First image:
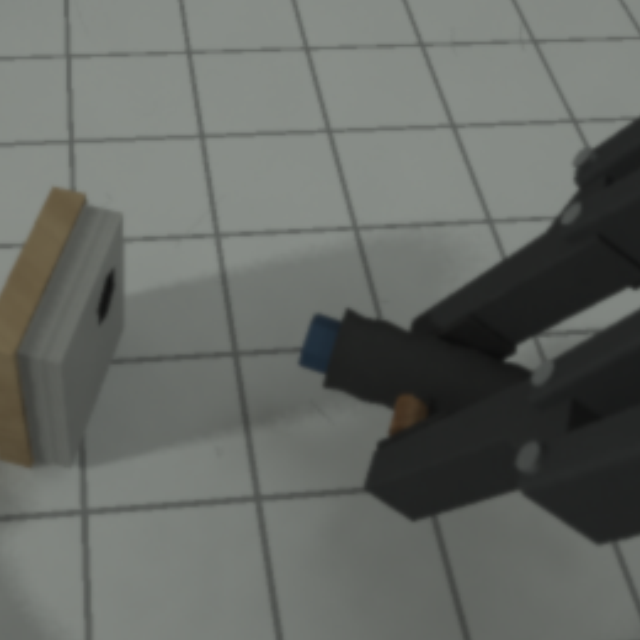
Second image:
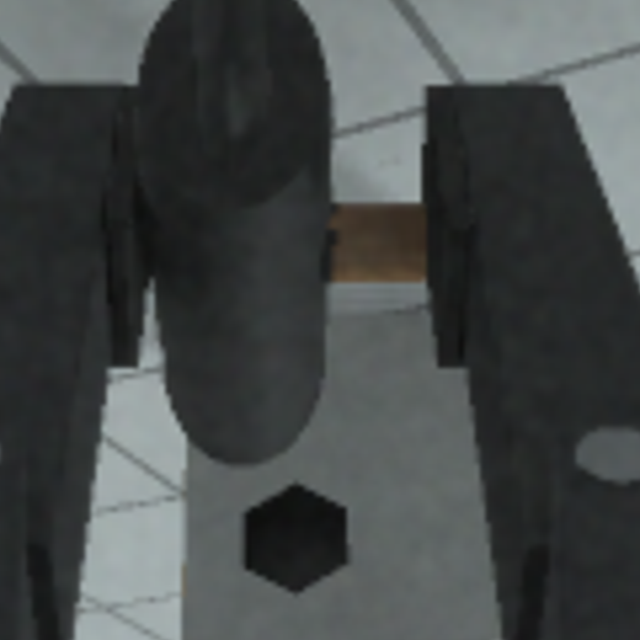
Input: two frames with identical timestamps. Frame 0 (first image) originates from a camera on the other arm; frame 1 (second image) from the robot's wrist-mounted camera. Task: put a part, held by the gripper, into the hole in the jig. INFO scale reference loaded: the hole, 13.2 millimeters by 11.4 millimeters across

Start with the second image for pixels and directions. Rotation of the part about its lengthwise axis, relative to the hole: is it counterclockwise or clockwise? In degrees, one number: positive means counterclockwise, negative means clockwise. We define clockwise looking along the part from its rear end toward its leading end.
0
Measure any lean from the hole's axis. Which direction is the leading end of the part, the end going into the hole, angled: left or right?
left
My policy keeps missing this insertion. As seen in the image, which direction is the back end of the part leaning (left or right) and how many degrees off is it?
Right, 6 degrees
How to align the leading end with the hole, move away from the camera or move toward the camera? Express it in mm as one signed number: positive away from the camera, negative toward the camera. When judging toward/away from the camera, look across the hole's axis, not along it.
1.9
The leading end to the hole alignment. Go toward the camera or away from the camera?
away
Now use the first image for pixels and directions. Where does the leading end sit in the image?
(306, 338)
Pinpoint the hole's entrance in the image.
(106, 296)
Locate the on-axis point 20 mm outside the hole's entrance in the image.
(199, 318)
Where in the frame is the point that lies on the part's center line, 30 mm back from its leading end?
(452, 388)
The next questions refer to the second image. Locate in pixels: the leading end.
(245, 382)
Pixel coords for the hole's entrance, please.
(295, 538)
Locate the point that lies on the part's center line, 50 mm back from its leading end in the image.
(230, 28)
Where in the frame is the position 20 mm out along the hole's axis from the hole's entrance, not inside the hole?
(273, 464)
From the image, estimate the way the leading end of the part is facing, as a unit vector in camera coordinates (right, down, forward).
[0.00, 0.60, 0.80]
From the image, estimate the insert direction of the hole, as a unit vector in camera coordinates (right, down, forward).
[0.11, 0.60, 0.80]
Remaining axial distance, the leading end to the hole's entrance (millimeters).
42.2 mm
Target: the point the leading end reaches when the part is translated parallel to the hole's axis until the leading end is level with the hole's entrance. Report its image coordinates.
(295, 555)
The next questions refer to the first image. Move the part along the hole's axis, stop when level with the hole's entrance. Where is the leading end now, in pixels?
(106, 290)
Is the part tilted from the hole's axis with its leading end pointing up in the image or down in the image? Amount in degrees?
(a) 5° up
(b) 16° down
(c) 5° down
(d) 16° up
a
